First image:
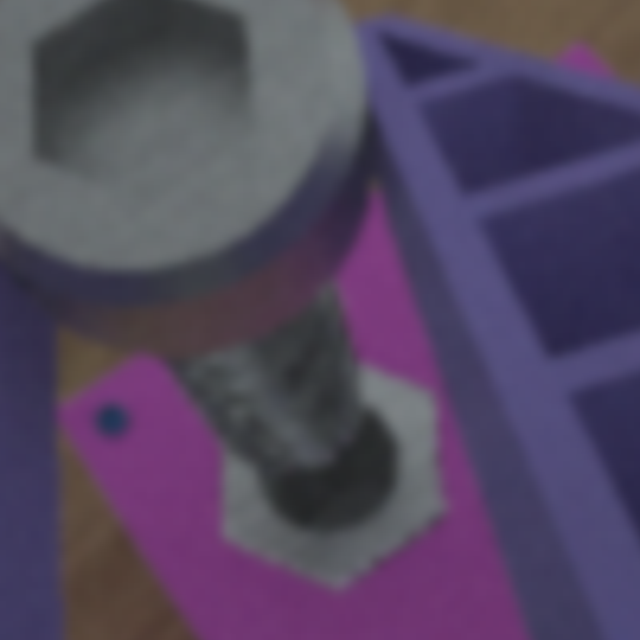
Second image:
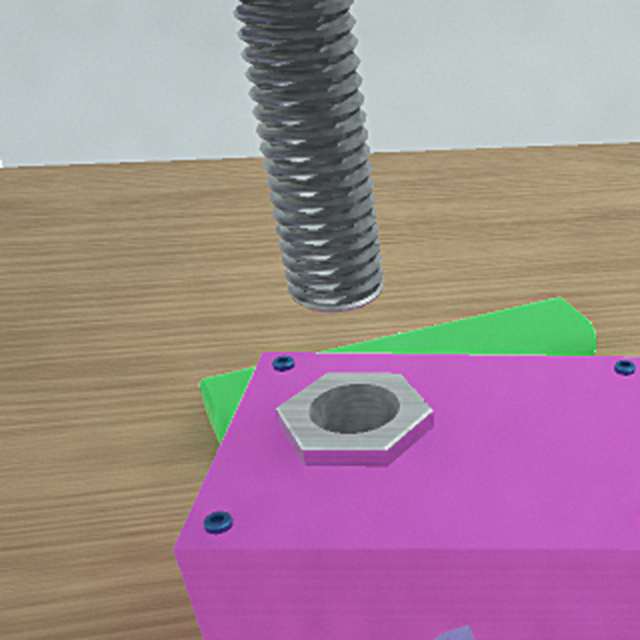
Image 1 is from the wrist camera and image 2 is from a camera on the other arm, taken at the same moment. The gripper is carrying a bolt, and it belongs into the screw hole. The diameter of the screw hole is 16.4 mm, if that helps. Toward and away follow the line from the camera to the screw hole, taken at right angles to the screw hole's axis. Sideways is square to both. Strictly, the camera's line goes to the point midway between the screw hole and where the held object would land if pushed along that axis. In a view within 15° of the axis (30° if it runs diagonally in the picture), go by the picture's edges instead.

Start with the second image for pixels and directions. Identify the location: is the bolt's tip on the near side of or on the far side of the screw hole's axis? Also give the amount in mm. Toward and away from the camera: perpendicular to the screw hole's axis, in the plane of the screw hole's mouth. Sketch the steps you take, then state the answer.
The second image: bottom at (337, 289), screw hole at (354, 407)
The first image: bottom at (286, 399), screw hole at (328, 463)
Let g be the gap along the axis, d the offset away from the second image's camera, and s the offset to the right in the second image
s ≈ -0.2 mm
In the second image it looks 19.9 mm out along the axis: 0.83 g + 0.55 d = 19.9
In the first image it looks 7.8 mm out along the axis: 0.28 g + 0.9 d + 0.34 s = 7.8
Solving: g = 22.9 mm, d = 1.6 mm
Final answer: far side, 1.6 mm
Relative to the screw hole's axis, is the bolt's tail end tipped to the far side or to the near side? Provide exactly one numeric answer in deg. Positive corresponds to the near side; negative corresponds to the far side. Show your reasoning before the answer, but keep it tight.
If it were straight, the bolt would be seen about 64° from end-on
It's seen about 60° from end-on
Its tail end leans 64 - 60 = 4° to the near side, so its bottom points to the far side
Final answer: +4
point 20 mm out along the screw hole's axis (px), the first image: (303, 415)
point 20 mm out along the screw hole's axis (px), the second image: (341, 309)
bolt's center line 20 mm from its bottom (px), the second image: (319, 173)
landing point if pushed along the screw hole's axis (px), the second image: (352, 403)
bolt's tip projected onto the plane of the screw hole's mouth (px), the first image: (316, 456)
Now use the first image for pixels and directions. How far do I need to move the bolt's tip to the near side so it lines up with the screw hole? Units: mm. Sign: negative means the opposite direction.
+1.5
